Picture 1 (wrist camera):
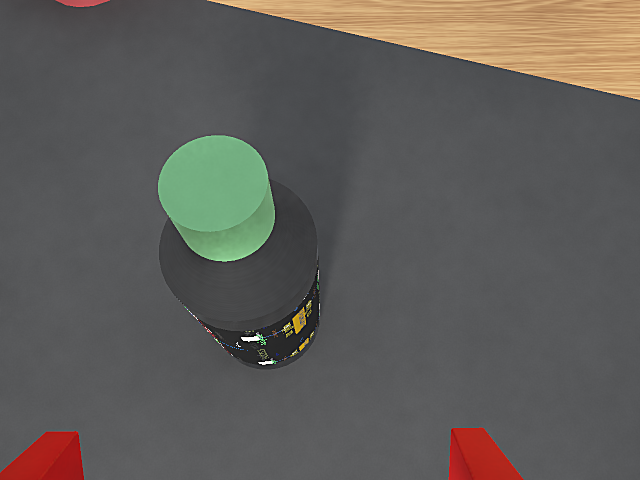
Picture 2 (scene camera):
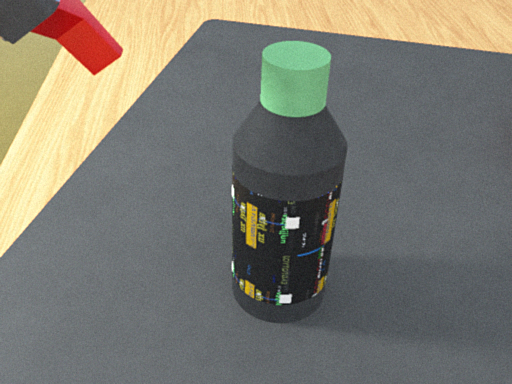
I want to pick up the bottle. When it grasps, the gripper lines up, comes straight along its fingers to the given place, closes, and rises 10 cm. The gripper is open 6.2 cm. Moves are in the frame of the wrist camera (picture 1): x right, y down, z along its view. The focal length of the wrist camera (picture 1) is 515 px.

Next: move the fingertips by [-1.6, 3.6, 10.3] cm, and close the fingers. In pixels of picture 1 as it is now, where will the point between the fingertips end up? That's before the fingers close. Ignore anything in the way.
[250, 438]

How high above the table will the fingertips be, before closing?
5.1 cm

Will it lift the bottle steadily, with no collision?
No.

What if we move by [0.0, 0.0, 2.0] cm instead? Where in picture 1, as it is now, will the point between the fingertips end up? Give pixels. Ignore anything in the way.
[275, 417]

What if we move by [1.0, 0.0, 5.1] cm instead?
[324, 378]

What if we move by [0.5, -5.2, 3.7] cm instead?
[301, 177]

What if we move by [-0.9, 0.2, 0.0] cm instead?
[212, 467]

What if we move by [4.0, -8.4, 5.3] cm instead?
[434, 65]

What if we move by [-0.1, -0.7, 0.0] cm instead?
[261, 416]
